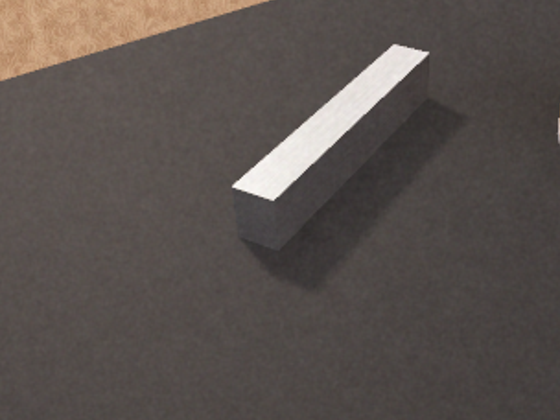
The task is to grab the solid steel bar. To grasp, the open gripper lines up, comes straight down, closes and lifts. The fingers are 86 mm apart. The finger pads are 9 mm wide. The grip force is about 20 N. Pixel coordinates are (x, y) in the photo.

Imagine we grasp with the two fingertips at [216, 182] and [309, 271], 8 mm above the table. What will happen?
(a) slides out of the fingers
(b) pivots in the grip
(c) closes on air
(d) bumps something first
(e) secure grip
b
